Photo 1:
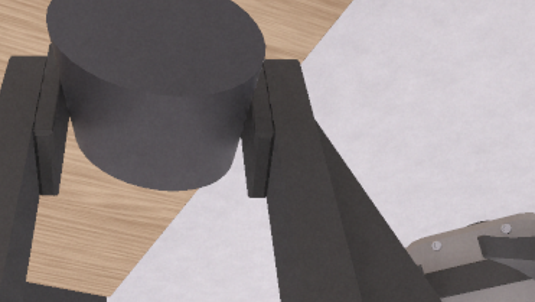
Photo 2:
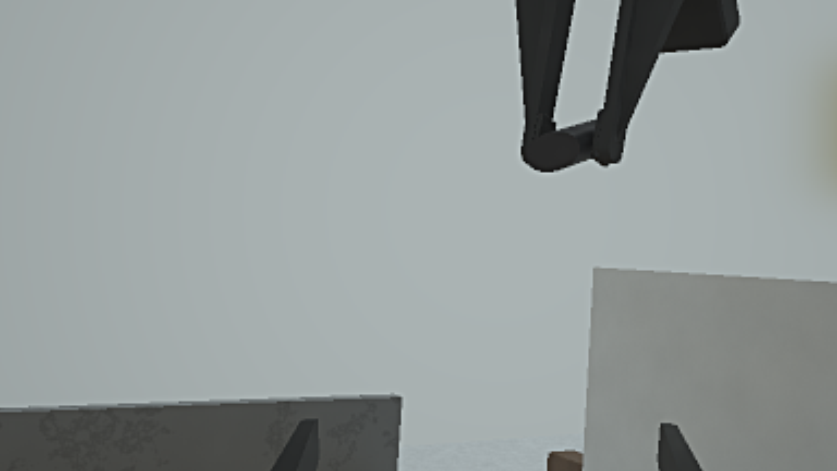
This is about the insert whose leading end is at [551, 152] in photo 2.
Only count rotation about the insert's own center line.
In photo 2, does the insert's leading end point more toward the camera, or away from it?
toward
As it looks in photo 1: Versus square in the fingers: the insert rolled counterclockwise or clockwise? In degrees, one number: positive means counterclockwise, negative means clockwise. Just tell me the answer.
-13
